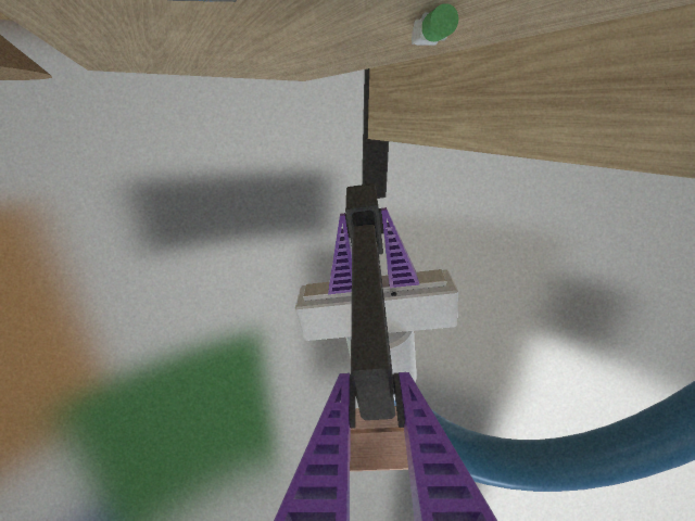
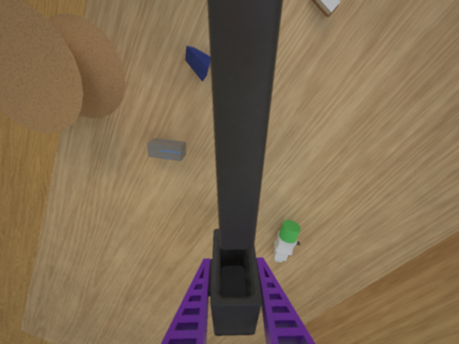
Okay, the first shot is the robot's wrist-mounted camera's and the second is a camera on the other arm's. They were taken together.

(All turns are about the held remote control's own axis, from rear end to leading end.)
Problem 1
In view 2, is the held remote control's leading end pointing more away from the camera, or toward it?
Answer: away

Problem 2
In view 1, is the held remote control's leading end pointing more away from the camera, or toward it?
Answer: away

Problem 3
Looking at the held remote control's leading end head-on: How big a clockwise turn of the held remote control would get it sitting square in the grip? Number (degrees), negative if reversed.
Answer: -6

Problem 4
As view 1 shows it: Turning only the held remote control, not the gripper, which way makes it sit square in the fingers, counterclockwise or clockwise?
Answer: clockwise
